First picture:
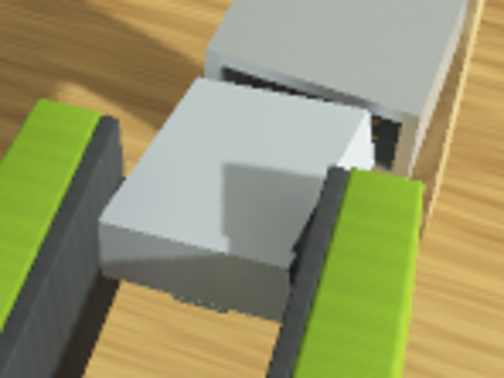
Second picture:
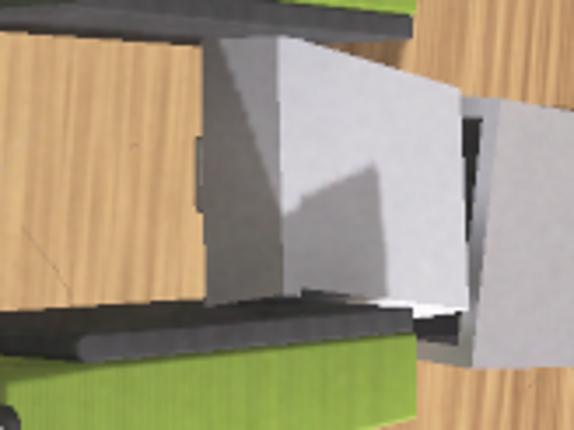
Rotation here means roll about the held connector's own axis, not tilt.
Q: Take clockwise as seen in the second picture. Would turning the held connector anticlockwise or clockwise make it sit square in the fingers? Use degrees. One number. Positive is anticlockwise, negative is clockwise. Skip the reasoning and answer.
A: -9

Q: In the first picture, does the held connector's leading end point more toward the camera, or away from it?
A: away

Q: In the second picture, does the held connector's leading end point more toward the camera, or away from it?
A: away

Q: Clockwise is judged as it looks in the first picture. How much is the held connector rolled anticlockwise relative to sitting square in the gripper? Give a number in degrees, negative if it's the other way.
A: +9
